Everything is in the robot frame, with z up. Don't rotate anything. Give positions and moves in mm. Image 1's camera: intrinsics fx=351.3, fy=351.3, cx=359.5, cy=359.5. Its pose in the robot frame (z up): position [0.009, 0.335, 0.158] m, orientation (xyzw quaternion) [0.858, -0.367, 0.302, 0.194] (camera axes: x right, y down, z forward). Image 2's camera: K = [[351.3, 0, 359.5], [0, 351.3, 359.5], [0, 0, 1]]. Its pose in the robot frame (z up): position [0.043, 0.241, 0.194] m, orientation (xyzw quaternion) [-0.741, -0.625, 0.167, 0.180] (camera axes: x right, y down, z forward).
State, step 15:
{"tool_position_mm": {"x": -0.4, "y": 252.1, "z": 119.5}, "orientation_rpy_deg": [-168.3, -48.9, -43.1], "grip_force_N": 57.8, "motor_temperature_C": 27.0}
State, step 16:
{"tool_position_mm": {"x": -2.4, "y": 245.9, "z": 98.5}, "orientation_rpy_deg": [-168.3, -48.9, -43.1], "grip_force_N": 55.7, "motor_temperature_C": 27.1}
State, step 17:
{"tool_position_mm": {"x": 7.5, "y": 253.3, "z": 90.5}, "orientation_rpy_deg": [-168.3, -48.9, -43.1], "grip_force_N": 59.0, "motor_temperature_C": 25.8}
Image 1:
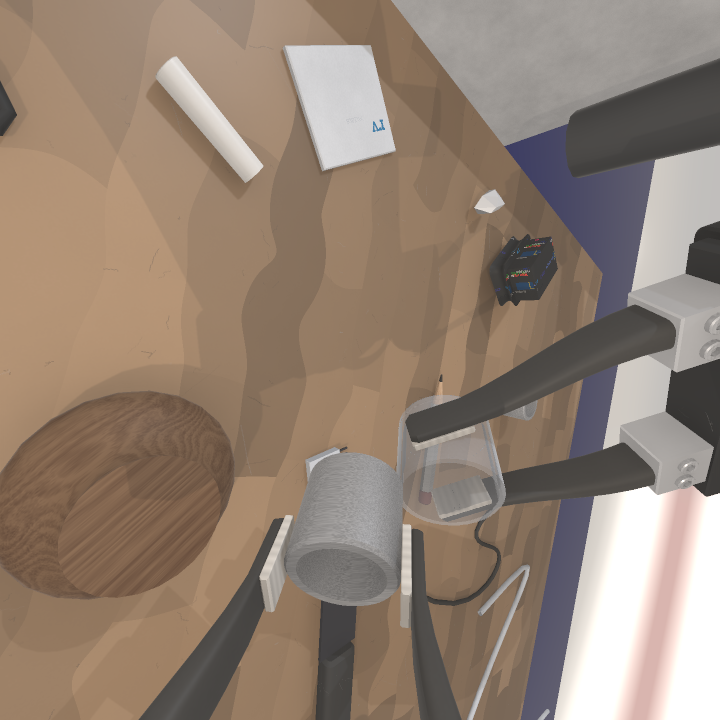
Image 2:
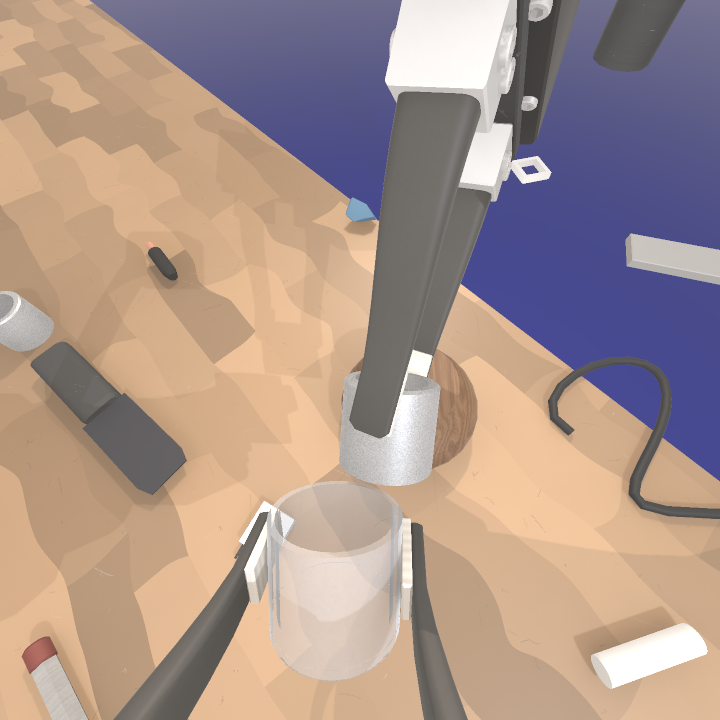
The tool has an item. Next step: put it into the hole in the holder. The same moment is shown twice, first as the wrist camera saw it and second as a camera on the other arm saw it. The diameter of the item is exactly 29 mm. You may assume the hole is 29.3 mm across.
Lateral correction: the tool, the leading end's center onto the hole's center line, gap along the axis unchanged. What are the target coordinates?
{"x": 19.7, "y": 237.7, "z": 111.2}
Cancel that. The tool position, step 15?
{"x": -0.4, "y": 252.1, "z": 119.5}
